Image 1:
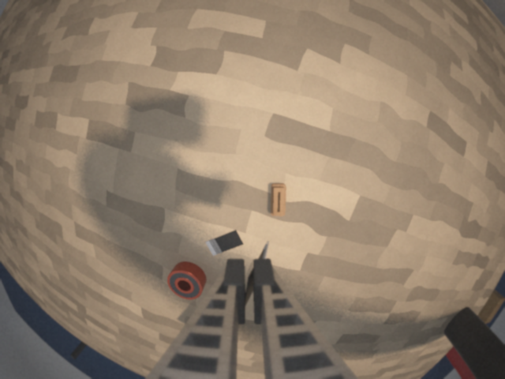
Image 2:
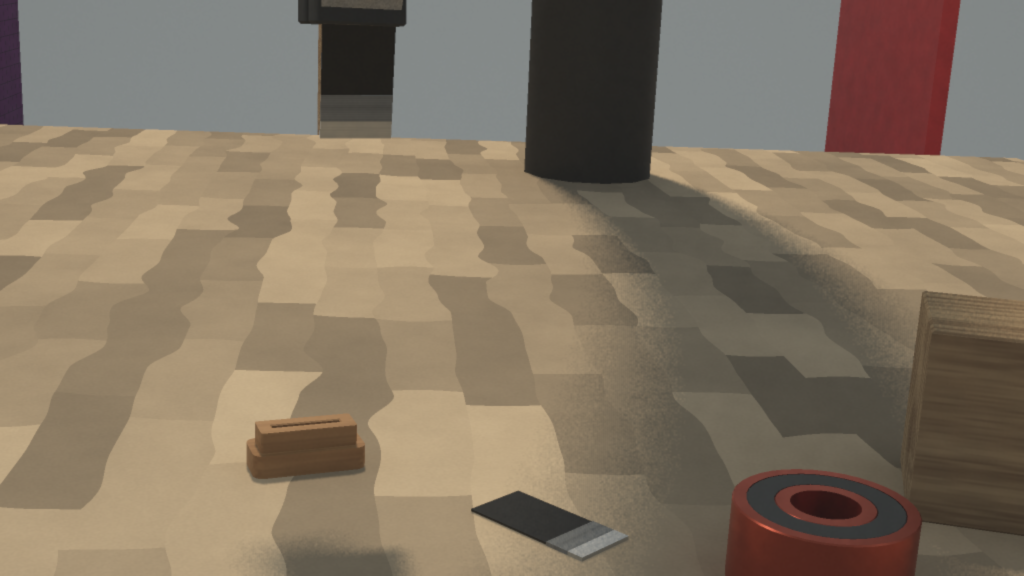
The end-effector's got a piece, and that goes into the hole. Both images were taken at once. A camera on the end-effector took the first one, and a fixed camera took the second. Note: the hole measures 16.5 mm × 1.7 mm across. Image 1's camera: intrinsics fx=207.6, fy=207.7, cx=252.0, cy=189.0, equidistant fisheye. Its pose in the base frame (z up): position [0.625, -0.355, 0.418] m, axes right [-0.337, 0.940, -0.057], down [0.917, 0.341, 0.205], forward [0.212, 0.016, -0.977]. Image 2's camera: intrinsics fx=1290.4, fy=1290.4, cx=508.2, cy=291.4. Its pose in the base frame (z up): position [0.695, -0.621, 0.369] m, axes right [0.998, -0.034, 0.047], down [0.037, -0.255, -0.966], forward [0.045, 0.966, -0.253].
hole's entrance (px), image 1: (278, 202)
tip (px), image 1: (265, 254)
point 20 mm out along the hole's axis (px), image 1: (280, 209)
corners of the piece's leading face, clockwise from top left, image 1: (267, 240), (269, 241), (264, 268), (262, 267)
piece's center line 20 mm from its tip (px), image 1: (255, 275)
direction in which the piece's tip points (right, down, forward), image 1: [0.27, -0.15, 0.95]
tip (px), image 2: (355, 137)
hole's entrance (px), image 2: (306, 423)
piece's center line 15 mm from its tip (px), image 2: (357, 72)
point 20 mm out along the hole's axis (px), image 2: (306, 343)
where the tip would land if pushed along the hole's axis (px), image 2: (350, 435)
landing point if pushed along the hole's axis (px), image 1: (265, 211)
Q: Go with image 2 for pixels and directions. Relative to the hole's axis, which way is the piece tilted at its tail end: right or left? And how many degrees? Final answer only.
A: 0.5 deg right
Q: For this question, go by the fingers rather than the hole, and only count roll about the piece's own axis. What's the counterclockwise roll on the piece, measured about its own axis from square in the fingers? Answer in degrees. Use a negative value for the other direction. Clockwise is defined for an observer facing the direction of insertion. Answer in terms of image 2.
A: -8.0
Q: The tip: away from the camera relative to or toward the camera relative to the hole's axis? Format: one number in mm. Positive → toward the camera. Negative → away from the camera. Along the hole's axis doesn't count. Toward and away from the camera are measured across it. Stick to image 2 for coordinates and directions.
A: 8
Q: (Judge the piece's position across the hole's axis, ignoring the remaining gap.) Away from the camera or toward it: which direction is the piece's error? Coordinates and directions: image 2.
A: Toward the camera.
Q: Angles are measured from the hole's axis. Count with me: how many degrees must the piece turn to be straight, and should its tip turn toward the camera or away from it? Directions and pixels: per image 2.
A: 12.7 degrees, toward the camera.
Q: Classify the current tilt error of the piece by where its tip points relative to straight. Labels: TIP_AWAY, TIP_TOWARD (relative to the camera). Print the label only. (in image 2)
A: TIP_AWAY
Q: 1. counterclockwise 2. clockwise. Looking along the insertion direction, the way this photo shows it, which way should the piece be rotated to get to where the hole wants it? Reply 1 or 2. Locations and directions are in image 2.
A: 1
